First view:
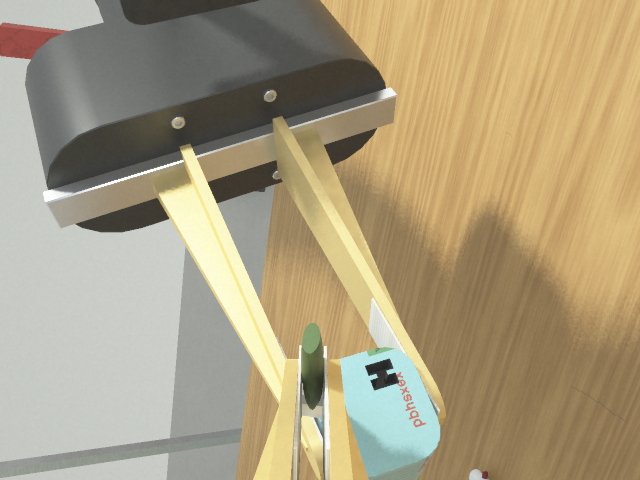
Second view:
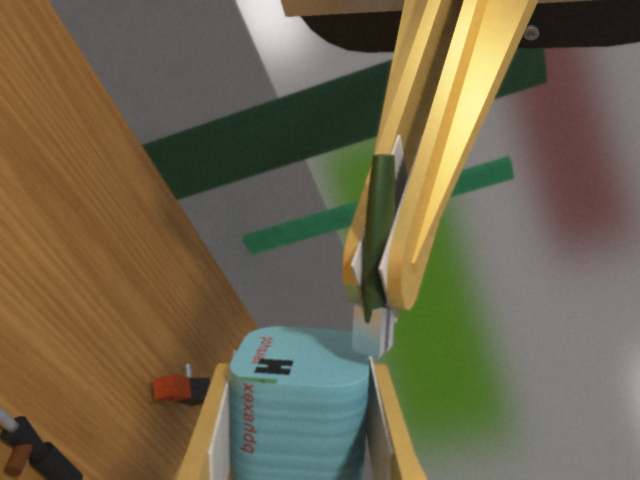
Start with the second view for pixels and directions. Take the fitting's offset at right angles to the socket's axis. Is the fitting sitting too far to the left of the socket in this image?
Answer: No
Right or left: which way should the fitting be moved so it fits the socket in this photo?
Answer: left
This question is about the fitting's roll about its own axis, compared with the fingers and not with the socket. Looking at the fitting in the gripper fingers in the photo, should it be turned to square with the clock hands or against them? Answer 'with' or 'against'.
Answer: against
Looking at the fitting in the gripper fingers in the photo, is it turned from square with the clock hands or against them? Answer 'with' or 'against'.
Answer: with
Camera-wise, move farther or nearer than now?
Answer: Nearer
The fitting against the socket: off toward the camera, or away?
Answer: away
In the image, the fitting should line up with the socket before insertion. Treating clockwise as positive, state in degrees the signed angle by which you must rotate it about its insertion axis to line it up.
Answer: -26°
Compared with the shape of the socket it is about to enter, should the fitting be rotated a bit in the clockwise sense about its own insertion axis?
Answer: No
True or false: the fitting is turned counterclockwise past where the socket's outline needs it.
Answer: False
